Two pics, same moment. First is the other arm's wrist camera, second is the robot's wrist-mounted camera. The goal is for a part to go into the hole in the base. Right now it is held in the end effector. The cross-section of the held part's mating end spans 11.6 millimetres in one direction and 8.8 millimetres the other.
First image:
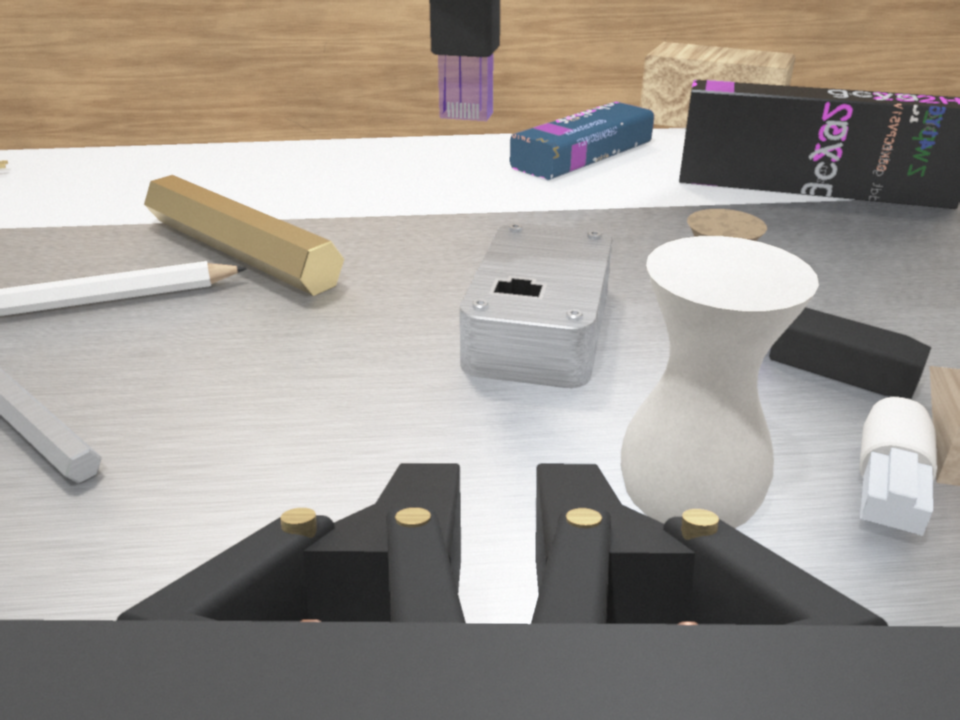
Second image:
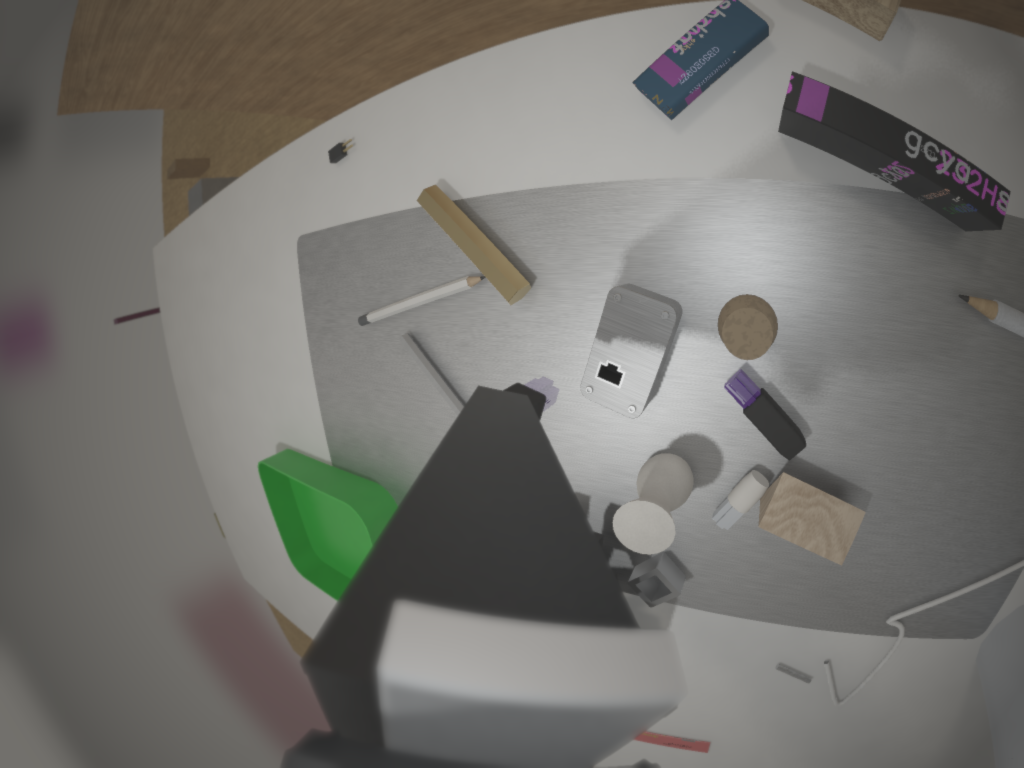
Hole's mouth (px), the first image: (518, 288)
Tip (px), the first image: (466, 116)
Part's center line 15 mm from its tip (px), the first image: (465, 50)
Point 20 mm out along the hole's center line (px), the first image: (520, 218)
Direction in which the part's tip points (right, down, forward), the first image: [0.00, 0.84, 0.54]
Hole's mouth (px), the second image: (610, 375)
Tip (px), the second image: (545, 390)
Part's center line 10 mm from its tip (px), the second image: (534, 397)
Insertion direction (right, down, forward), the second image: [0.50, -0.28, 0.82]
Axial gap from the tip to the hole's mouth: 44.9 mm
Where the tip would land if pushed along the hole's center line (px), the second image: (585, 363)
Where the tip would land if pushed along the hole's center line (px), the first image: (467, 283)
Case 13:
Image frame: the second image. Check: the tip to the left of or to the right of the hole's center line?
Left
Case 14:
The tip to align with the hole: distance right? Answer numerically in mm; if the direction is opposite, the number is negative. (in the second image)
13.5
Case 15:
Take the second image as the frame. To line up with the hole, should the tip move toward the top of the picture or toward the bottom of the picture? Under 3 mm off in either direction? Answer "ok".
Down
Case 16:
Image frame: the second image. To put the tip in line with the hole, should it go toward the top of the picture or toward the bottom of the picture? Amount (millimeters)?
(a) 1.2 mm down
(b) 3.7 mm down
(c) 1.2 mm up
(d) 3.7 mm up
b
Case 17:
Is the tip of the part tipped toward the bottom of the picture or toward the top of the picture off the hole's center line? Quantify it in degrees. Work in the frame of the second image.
0°
